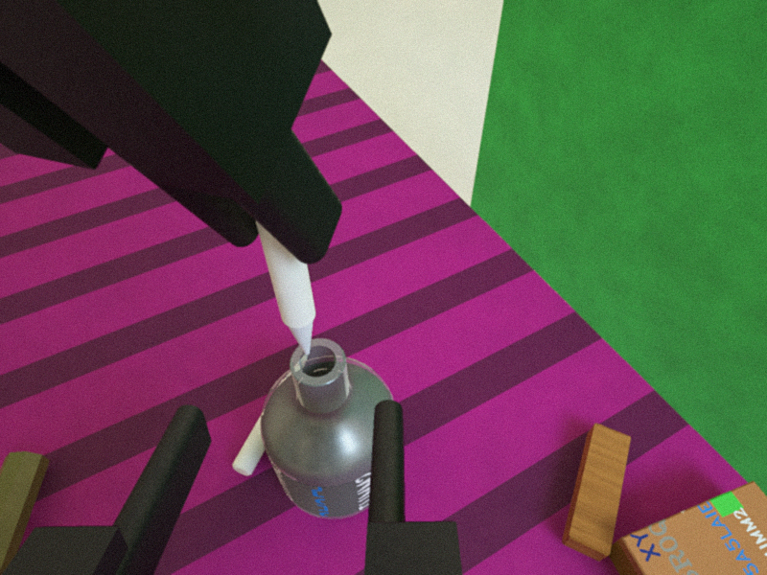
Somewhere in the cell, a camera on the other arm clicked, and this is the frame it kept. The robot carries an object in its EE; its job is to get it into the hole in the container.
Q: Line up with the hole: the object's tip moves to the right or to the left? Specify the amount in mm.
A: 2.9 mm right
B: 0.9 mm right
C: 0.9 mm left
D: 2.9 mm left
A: A
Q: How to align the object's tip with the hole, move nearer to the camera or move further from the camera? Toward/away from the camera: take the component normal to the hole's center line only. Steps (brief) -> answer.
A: Tip at (307, 352), hole at (317, 361)
Gap along the axis ≈ 12.6 mm
Pushed straight in, it lands at (311, 372)
Its miss has a component of 9.8 px nearer to the camera
Scale that way ≈ 2.47 px/mm
Offset = 9.8 / 2.47 = 4.0 mm
=> Further
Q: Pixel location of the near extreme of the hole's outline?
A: (321, 376)
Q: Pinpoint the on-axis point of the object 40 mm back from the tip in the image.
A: (288, 269)
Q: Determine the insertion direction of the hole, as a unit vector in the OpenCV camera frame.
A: [0.01, 0.64, 0.77]
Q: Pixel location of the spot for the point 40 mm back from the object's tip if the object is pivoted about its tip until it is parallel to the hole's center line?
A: (288, 269)
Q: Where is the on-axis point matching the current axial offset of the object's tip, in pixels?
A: (313, 340)
